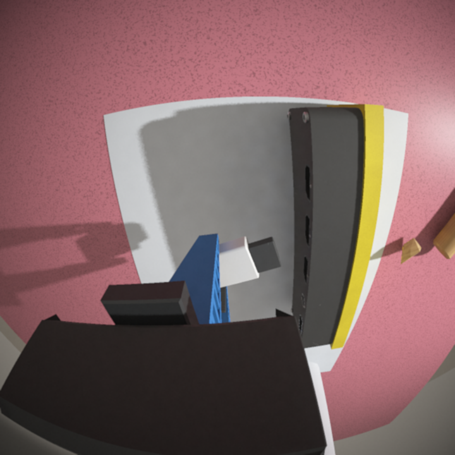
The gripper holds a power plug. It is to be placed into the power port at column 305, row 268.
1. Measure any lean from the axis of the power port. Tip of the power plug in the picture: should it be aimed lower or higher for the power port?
lower

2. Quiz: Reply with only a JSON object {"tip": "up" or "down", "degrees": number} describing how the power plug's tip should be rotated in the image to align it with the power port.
{"tip": "down", "degrees": 10}

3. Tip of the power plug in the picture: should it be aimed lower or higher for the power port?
lower

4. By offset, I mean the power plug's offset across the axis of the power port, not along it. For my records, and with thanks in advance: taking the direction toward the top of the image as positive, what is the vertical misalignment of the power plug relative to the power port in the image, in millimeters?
+14 mm

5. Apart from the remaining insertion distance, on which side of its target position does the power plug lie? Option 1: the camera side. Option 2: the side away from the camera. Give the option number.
1

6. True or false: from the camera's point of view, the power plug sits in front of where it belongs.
True

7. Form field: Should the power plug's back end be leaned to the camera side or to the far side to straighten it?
The back end should be leaned 9° to the camera side.

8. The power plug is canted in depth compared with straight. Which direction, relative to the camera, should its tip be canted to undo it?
Away from the camera

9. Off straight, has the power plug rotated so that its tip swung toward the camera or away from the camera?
Toward the camera
